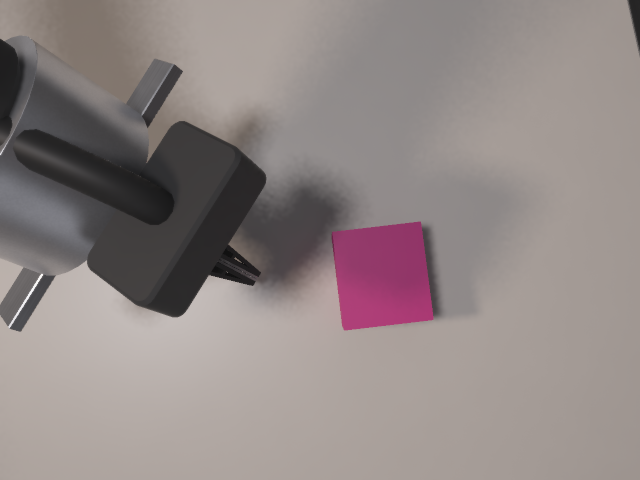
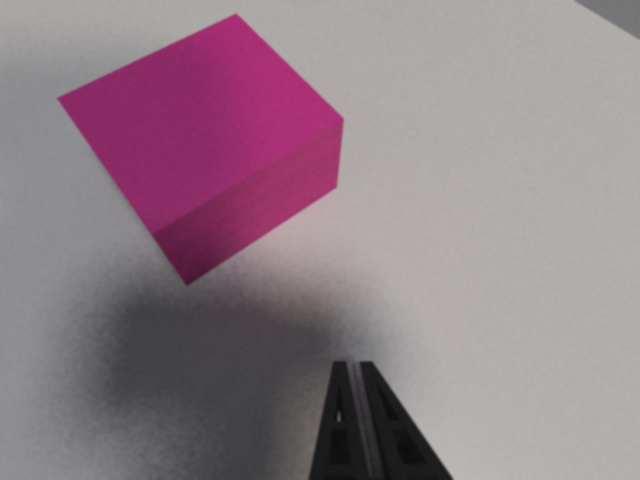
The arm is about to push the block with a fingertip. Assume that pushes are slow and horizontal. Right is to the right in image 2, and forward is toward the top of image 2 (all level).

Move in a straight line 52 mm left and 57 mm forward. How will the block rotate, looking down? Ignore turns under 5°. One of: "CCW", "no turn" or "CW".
CW

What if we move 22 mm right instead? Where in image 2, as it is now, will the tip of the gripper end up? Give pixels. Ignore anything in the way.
(450, 370)

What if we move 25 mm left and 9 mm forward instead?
(247, 331)

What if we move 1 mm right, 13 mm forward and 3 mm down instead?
(355, 317)
